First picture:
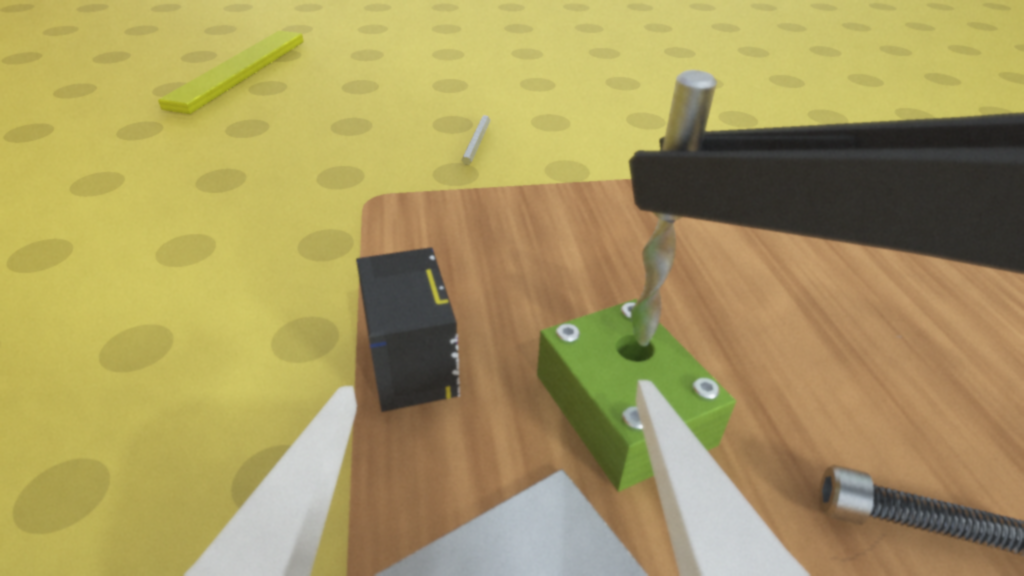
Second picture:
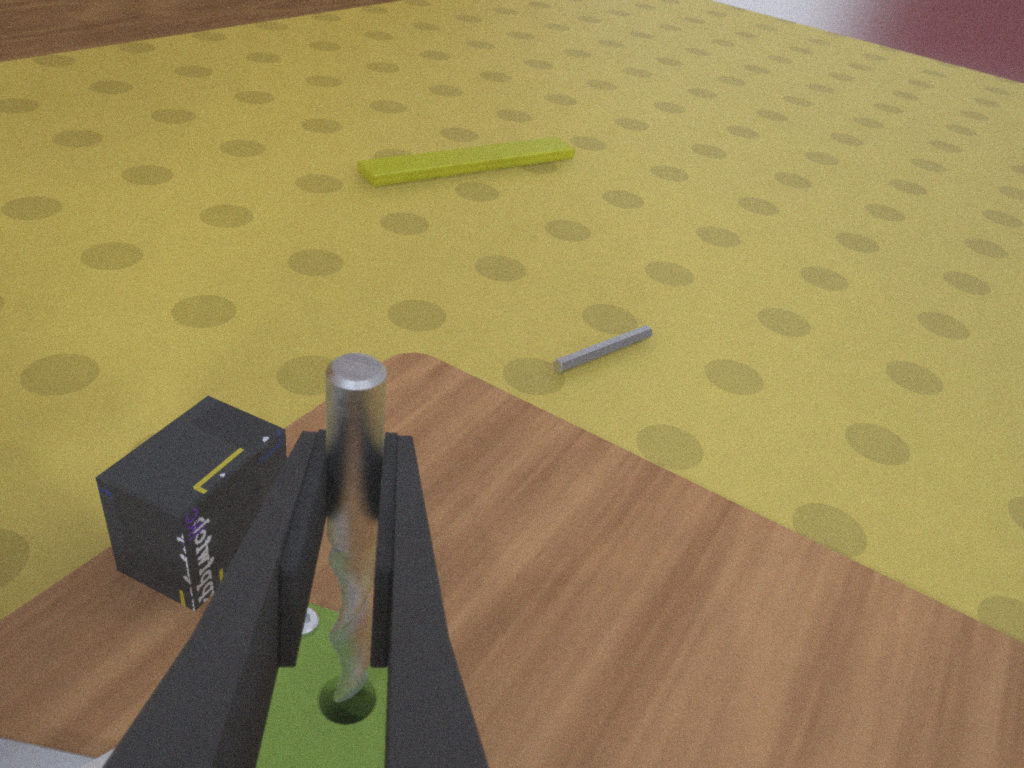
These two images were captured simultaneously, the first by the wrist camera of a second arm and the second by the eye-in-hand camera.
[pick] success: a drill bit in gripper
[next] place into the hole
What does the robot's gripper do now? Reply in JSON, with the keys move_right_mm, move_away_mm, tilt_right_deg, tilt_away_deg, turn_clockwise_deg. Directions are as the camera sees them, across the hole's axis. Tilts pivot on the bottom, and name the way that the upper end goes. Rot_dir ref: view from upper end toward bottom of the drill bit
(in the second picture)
{"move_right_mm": -0.5, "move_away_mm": 0.7, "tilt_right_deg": 0, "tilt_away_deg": 0, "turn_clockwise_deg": 0}
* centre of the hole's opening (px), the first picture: x=634, y=347
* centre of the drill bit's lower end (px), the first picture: x=640, y=335
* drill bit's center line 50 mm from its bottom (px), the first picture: x=677, y=166
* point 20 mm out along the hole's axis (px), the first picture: x=647, y=290
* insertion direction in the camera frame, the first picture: [-0.03, 0.77, 0.64]
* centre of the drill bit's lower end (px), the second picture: x=350, y=686
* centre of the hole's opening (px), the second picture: x=347, y=697
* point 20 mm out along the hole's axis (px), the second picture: x=348, y=628
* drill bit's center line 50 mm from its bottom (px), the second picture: x=354, y=479
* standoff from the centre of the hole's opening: 4 mm
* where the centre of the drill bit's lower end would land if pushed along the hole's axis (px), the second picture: x=350, y=700
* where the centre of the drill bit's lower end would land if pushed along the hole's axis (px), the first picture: x=638, y=347
